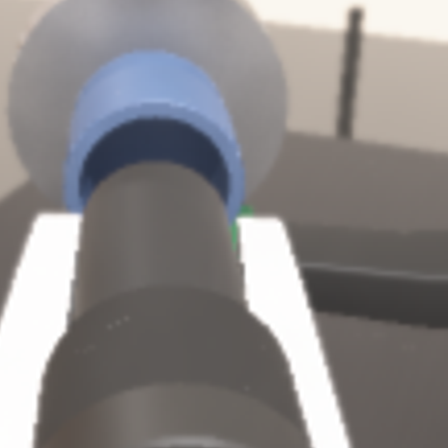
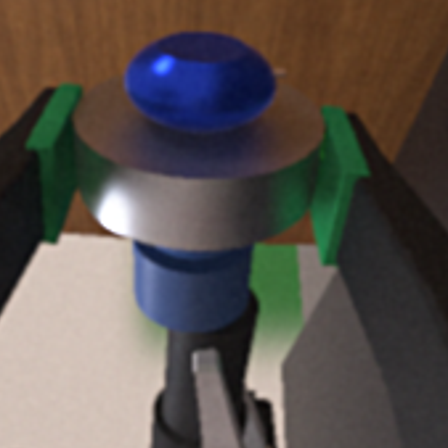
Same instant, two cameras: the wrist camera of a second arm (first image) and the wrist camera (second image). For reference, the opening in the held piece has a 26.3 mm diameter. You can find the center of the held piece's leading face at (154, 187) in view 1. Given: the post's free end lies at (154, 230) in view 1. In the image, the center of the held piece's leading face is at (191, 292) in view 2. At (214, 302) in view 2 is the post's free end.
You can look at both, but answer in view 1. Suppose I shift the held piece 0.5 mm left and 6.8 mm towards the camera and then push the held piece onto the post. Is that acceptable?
Not yet. That move goes the wrong way. Swing the held piece's tail end 2° away from the camera, pivoting on its leading end. Move the held piece 0.5 mm left and 6.8 mm away from the camera. Then push it straight on.
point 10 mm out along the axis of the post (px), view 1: (153, 209)
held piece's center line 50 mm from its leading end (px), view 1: (147, 96)
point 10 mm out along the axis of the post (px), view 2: (218, 276)
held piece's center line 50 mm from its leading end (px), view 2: (198, 137)
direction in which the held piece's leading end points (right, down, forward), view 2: [-0.06, 0.92, 0.38]
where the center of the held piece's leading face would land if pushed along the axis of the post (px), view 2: (190, 300)
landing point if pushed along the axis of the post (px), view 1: (155, 194)
